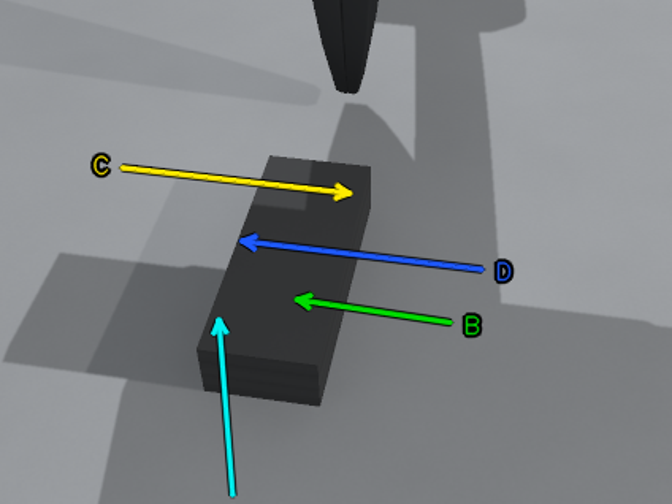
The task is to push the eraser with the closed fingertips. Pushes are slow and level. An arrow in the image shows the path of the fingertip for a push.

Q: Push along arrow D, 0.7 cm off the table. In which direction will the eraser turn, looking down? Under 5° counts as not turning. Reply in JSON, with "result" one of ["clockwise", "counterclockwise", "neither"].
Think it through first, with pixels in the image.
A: The push goes from [481, 269] to [242, 241].
In the image, it goes mostly left.
The center of mass is at [292, 271].
The push's line passes above the center of mass.
Pushing left, above the center of mass, turns it counterclockwise.
Answer: {"result": "counterclockwise"}
